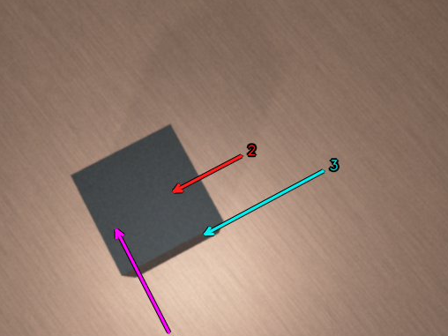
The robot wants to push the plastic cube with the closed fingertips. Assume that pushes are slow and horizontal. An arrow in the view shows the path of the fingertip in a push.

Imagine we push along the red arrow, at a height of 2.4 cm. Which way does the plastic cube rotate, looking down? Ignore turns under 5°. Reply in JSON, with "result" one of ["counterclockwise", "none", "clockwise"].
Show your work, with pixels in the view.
The push goes from (241, 156) to (174, 191).
In the view, it goes mostly left.
The center of mass is at (151, 206).
The push's line passes through the center of mass.
Pushing left, through the center of mass, slides it with almost no turn.
Answer: {"result": "none"}
